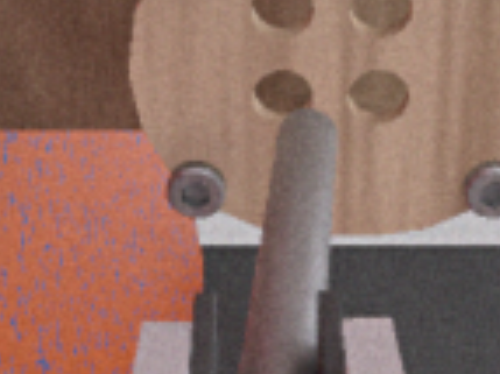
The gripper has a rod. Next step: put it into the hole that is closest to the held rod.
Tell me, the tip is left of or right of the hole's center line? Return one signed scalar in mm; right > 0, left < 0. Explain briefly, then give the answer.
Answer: Tip at (308, 132), hole at (283, 97)
Gap along the axis ≈ 8.3 mm
Pushed straight in, it lands at (307, 88)
Its miss has a component of 24.2 px right
Scale that way ≈ 11.34 px/mm
Offset = 24.2 / 11.34 = 2.1 mm
So: 2.1
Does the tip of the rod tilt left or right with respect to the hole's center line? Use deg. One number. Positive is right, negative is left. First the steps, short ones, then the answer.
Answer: Tip at (308, 132)
30 mm back along its center line: (284, 333)
If it were straight, that would be at (310, 354)
The difference has a component of 26.0 px left
At about 15.59 px/mm, that's 26.0 / 15.59 = 1.7 mm
Its back end leans asin(1.7 / 30) = 3° that way, so its tip points right
So: 3
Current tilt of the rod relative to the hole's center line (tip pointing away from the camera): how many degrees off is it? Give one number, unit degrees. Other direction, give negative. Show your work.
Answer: Tip at (308, 132)
30 mm back along its center line: (284, 333)
If it were straight, that would be at (310, 354)
The difference has a component of 19.6 px towards the camera
At about 12.6 px/mm, that's 19.6 / 12.6 = 1.6 mm
Its back end leans asin(1.6 / 30) = 3° that way, so its tip points away from the camera
So: 3
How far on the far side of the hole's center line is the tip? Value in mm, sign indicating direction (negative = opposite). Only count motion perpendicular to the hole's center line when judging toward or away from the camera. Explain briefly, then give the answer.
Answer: Tip at (308, 132), hole at (283, 97)
Gap along the axis ≈ 8.3 mm
Pushed straight in, it lands at (307, 88)
Its miss has a component of 9.6 px towards the camera
Scale that way ≈ 10.13 px/mm
Offset = 9.6 / 10.13 = 0.9 mm
So: -0.9
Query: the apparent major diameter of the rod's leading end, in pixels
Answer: 47 px
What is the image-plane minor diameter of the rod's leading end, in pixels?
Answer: 42 px
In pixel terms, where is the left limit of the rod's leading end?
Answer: (284, 132)
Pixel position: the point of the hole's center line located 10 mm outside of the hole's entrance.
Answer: (282, 152)
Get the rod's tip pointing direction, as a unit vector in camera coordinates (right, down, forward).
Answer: [0.07, -0.44, 0.90]
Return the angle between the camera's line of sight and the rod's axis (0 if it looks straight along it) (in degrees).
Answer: 25°
